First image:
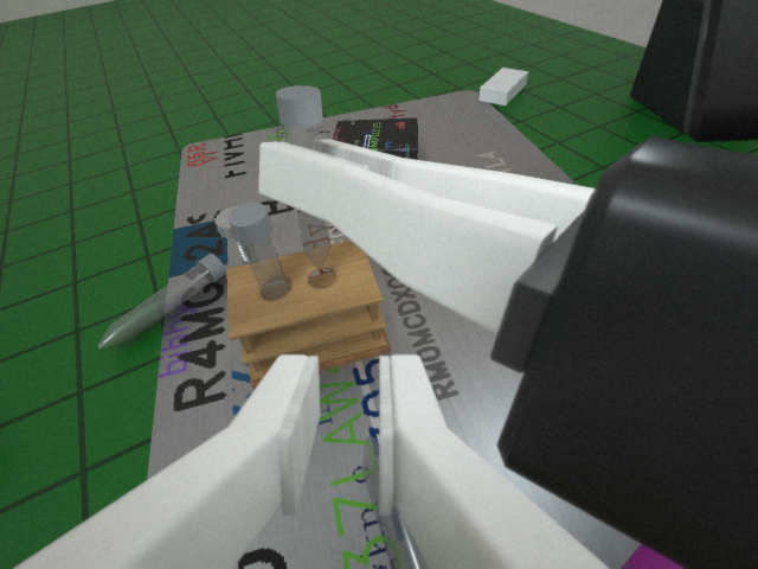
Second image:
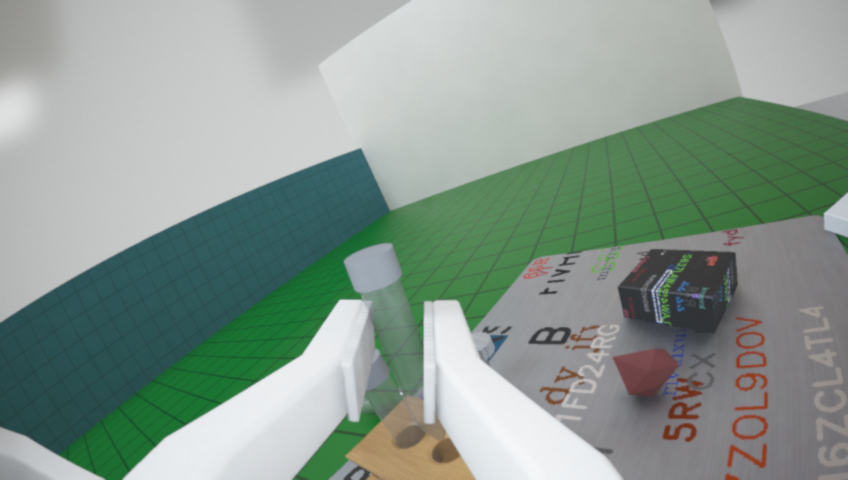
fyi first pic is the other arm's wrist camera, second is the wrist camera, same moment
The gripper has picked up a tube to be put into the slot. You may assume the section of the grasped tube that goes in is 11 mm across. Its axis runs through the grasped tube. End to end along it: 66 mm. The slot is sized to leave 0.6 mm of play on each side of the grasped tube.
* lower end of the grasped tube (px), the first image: (319, 266)
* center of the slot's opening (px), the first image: (321, 276)
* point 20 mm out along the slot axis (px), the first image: (312, 239)
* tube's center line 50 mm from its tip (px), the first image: (304, 144)
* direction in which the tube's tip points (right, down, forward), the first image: [0.00, 0.75, 0.66]
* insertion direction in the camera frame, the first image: [0.07, 0.69, 0.72]
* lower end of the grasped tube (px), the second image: (440, 437)
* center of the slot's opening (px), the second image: (447, 448)
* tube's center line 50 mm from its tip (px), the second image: (388, 308)
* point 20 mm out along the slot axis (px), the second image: (422, 408)
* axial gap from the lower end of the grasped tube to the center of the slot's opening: 5.8 mm
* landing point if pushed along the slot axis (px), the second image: (446, 448)
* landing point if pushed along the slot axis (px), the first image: (321, 276)
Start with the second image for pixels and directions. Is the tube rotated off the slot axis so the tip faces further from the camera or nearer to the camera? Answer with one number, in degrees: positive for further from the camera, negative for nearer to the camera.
3
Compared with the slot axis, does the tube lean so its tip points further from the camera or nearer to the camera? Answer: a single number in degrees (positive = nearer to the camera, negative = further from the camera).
-3
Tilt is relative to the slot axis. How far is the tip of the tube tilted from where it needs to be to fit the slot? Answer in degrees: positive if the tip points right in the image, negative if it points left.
-6°
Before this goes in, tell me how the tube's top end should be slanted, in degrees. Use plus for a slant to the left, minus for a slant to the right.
+6°
